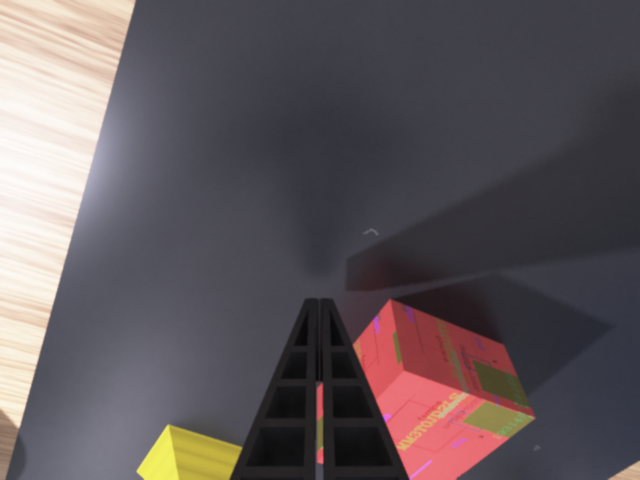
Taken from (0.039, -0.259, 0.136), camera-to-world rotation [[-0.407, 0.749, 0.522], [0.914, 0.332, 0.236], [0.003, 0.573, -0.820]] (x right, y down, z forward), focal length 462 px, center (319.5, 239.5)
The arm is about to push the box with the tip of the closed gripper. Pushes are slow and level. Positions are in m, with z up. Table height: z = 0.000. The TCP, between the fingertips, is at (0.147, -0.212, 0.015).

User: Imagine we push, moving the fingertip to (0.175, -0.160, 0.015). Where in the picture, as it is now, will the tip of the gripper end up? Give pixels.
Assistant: (403, 396)

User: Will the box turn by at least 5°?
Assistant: No
